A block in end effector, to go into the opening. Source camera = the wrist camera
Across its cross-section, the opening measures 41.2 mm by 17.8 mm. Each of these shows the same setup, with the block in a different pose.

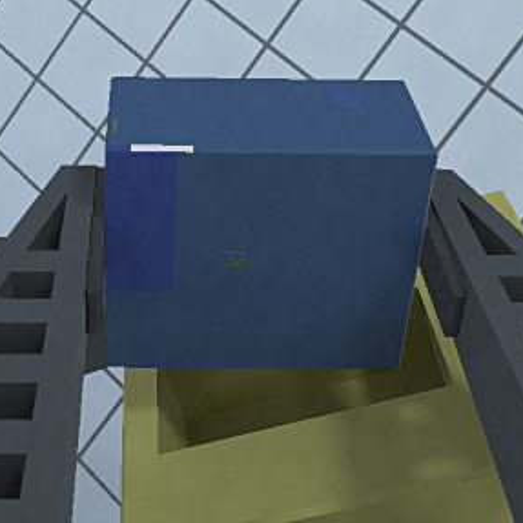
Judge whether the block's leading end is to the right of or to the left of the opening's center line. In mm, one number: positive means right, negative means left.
-4.1

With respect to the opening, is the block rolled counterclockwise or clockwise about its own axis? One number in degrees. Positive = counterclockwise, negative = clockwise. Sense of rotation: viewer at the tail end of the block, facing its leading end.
-1

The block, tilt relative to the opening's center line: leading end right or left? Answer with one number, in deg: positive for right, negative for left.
-18

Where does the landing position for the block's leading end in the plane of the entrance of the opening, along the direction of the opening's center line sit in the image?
x=259, y=355

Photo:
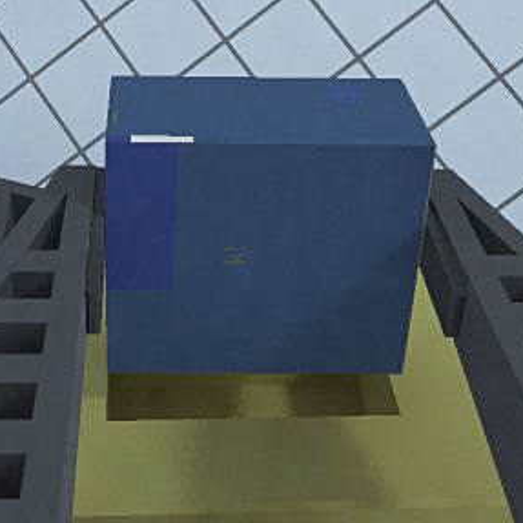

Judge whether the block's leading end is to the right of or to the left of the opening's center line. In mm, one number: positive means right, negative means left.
-0.1

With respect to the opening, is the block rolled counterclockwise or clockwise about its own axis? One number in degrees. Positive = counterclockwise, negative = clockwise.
-2

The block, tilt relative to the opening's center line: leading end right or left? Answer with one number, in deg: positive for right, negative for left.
1

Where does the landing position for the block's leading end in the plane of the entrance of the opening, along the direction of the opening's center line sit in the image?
x=245, y=367

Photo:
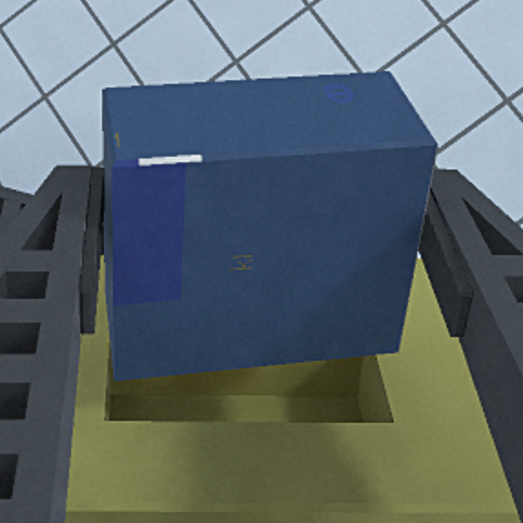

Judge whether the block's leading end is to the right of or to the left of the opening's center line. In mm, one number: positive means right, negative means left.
-0.2

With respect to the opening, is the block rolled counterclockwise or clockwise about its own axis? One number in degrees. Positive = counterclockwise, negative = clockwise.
7

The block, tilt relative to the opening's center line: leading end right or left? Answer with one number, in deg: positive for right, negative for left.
0

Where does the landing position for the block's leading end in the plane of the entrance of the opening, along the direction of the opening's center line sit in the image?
x=242, y=372

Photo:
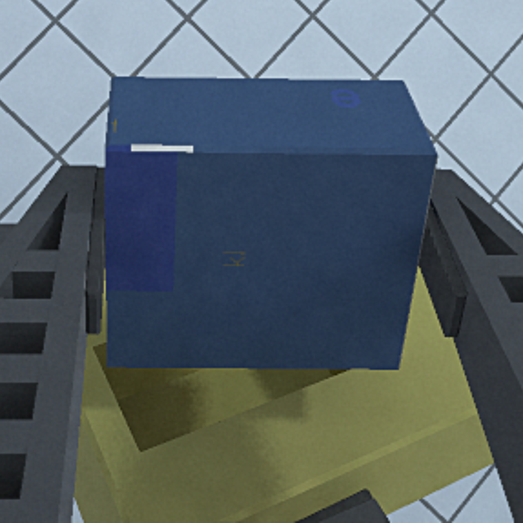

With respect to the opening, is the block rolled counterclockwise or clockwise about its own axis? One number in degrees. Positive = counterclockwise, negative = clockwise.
-25

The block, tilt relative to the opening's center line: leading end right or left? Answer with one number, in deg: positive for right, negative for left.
6

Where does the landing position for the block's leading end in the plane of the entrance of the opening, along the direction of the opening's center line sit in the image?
x=238, y=365

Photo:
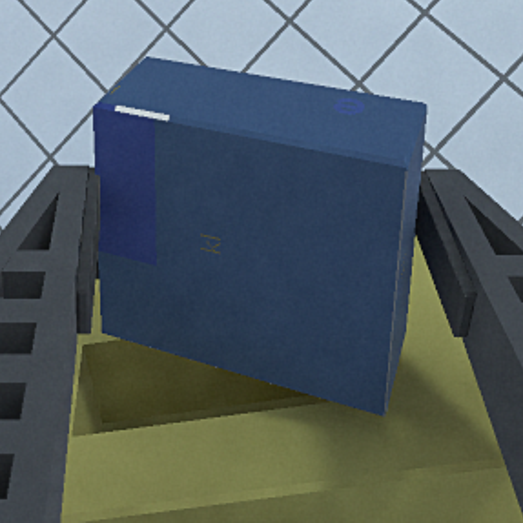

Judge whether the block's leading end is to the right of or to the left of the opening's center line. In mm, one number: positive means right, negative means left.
6.1

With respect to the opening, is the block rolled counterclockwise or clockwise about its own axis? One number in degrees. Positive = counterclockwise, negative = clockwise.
-23

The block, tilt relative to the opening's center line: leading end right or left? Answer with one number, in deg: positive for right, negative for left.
-9

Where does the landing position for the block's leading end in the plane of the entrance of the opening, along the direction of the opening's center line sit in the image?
x=258, y=367

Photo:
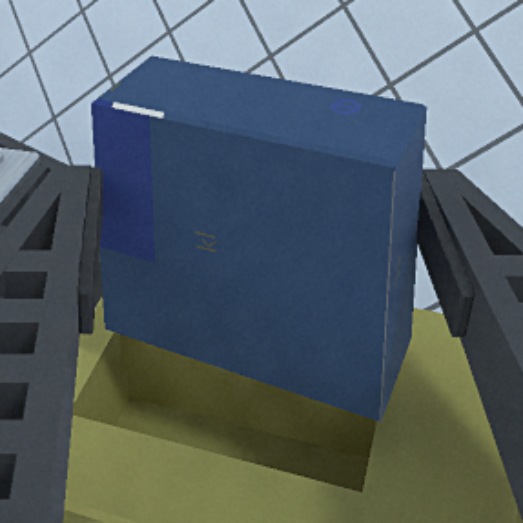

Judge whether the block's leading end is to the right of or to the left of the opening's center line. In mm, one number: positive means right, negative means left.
4.9

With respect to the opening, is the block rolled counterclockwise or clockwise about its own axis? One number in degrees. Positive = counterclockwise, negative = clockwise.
-6

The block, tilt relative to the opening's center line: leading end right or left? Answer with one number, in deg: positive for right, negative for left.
-4

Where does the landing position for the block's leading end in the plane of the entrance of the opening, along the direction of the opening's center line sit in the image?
x=258, y=372
